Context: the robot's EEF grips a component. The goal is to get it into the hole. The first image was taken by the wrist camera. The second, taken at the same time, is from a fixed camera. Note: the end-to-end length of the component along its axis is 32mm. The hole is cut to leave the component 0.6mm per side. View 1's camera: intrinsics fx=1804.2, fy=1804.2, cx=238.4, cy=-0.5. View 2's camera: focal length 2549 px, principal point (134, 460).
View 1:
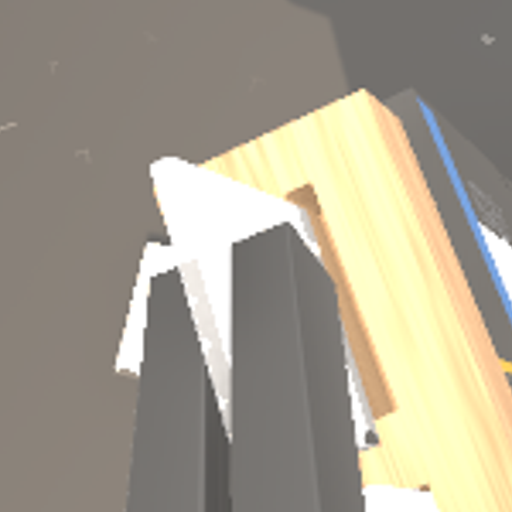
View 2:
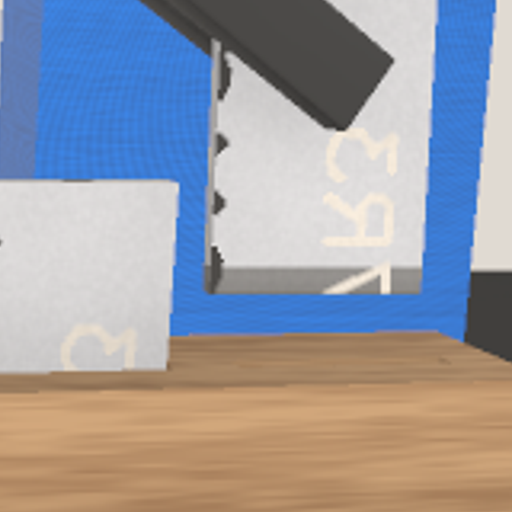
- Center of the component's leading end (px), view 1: (334, 328)
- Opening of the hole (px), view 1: (339, 299)
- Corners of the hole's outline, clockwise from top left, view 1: (283, 194), (311, 181), (399, 409), (369, 422)
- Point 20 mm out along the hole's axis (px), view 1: (279, 271)
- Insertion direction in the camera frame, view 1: [0.33, 0.28, 0.90]
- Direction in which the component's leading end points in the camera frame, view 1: [0.39, 0.25, 0.89]
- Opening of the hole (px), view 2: (341, 361)
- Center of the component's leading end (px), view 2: (312, 293)
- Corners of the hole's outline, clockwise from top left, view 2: (228, 360), (438, 356), (453, 362), (240, 367)
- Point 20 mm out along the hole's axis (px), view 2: (357, 175)
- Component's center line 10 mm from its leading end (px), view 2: (317, 198)
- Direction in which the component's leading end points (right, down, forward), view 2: [-0.04, 0.98, 0.18]
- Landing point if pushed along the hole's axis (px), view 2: (307, 362)
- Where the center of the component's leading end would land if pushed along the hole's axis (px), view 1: (355, 336)

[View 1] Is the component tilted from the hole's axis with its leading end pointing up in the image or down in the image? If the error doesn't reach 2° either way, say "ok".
Up

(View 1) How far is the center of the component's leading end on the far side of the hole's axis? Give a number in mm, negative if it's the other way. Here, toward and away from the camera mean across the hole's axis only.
-3.0

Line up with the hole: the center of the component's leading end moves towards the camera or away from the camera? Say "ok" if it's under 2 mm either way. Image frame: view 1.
Away

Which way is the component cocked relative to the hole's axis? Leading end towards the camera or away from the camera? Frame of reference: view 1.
Towards

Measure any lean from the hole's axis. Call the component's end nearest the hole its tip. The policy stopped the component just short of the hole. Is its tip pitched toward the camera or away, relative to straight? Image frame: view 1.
Its tip is pitched toward the camera.

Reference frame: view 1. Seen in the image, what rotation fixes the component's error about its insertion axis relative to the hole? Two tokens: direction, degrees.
anticlockwise 3

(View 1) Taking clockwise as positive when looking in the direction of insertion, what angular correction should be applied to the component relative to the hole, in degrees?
-3°

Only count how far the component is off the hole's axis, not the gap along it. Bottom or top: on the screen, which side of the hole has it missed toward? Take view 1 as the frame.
bottom

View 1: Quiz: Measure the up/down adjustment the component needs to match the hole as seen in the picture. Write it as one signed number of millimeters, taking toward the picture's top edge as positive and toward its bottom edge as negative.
+2.9 mm

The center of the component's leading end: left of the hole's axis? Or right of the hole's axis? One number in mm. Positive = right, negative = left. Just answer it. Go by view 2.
-3.6
